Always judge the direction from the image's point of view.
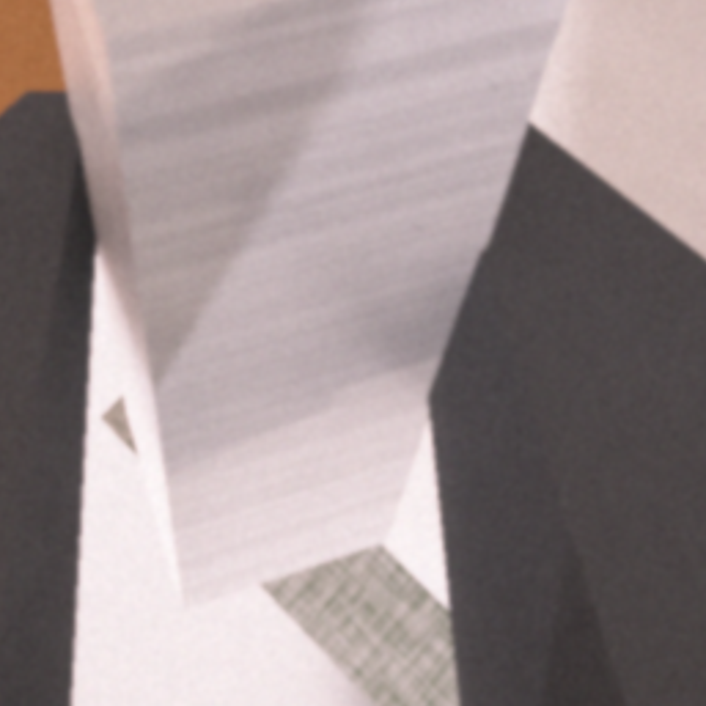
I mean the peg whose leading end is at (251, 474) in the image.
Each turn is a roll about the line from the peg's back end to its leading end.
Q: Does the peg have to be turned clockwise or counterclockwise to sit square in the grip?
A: clockwise
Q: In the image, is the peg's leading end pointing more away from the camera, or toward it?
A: away
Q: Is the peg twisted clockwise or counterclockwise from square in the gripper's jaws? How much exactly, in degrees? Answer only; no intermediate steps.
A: counterclockwise, 17°
